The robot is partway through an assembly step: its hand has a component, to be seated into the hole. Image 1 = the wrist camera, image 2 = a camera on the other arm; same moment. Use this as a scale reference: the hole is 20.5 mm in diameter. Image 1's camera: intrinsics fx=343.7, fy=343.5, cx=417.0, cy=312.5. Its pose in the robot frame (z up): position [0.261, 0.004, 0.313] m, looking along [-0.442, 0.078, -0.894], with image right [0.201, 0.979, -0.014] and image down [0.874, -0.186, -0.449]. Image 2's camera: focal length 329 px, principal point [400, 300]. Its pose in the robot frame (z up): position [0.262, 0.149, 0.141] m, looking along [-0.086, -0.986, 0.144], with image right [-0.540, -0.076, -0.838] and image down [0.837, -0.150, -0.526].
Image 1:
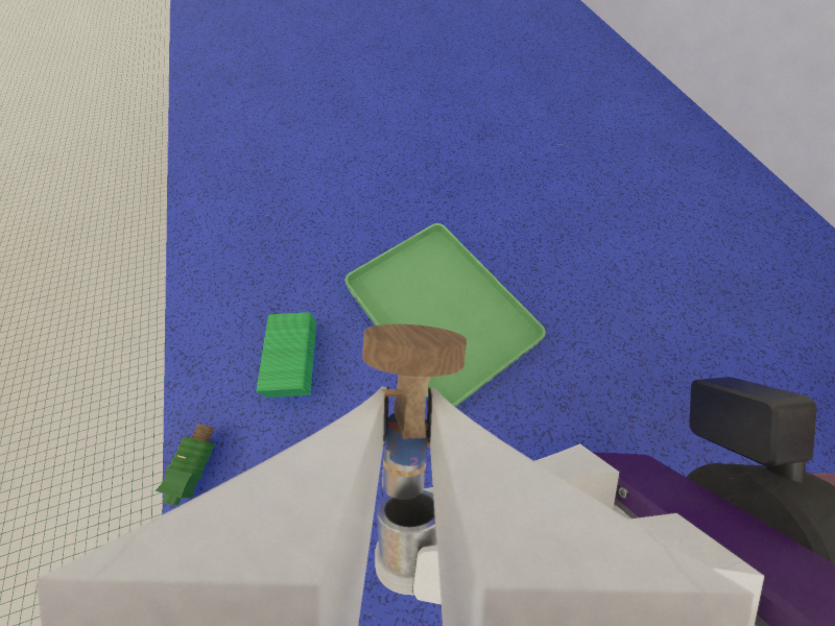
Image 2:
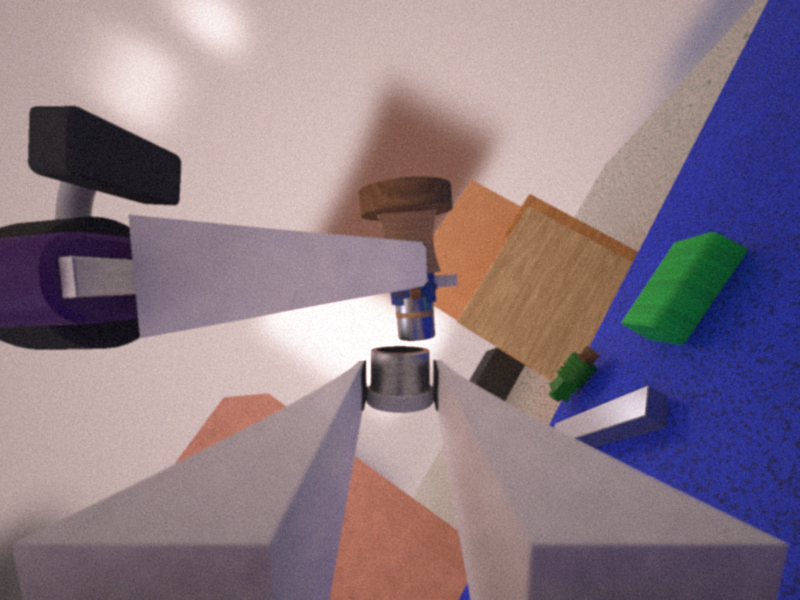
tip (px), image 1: [402, 486]
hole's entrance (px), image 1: [411, 508]
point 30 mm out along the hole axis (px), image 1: [409, 437]
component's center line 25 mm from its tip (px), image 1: [407, 431]
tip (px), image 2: [416, 337]
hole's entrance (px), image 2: [400, 349]
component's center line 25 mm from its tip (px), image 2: [412, 283]
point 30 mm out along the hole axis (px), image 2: [400, 283]
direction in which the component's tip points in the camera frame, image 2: [0.09, 0.99, 0.10]
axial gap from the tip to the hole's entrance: 5.1 mm
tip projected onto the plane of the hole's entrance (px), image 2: [416, 348]
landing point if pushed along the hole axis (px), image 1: [402, 497]
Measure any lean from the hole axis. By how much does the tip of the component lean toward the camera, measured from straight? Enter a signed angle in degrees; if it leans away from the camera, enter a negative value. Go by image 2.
-5.5°
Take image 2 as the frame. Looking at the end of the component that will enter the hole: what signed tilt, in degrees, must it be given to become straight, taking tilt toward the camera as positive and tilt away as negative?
5.5°
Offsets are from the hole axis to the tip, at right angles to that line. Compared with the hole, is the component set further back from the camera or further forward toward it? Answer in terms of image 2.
Further back
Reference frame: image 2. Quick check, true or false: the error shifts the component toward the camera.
False
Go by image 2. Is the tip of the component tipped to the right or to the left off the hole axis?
right
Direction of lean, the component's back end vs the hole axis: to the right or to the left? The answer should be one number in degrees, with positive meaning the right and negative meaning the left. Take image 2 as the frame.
-4.8
